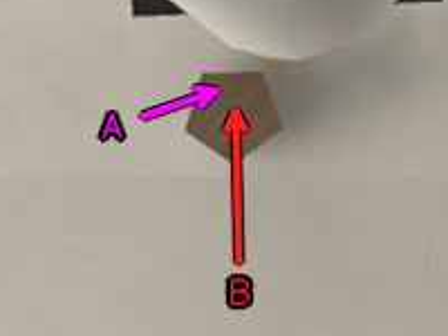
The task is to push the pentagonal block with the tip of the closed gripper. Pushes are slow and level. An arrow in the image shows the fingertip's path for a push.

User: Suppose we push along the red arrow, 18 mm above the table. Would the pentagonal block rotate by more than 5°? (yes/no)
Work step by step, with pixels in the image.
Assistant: The push goes from [238, 261] to [235, 111].
In the image, it goes mostly up.
The center of mass is at [234, 113].
The push's line passes through the center of mass.
Pushing up, through the center of mass, slides it with almost no turn.
Answer: no
